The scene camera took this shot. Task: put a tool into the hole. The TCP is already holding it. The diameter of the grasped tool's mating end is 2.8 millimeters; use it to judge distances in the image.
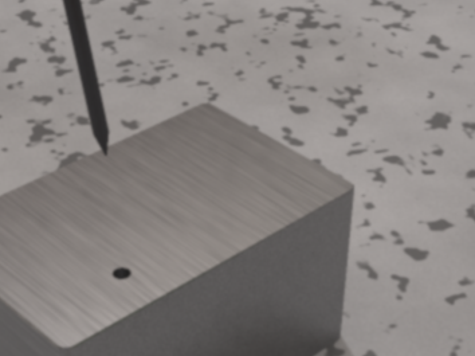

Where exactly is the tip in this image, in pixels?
(106, 155)
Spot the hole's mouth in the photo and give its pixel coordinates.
(121, 273)
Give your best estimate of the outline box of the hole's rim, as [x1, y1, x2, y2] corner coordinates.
[112, 267, 131, 279]
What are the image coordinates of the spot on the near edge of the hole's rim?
(122, 279)
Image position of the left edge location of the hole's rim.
(112, 274)
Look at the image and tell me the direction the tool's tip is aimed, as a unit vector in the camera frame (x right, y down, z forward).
[0.14, 0.82, 0.56]
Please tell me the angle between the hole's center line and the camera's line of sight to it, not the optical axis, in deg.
52
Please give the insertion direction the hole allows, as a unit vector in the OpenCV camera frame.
[0.00, 0.76, 0.65]
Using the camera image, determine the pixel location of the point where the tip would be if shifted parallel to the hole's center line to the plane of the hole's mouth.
(117, 301)
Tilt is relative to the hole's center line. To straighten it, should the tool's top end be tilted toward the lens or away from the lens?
Toward the lens, 7 degrees.
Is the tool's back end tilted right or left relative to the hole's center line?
left
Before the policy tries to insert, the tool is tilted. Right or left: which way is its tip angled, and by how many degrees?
Right, 7 degrees
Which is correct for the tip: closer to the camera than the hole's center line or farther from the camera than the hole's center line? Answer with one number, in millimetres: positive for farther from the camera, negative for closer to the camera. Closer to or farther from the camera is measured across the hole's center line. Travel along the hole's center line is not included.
-8.4
